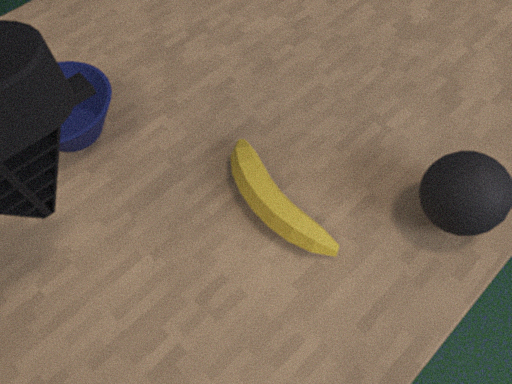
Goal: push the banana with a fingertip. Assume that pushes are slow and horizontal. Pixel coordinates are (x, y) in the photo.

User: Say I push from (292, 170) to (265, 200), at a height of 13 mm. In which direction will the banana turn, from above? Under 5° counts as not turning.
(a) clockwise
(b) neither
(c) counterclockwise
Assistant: c

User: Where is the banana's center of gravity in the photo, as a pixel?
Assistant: (271, 197)
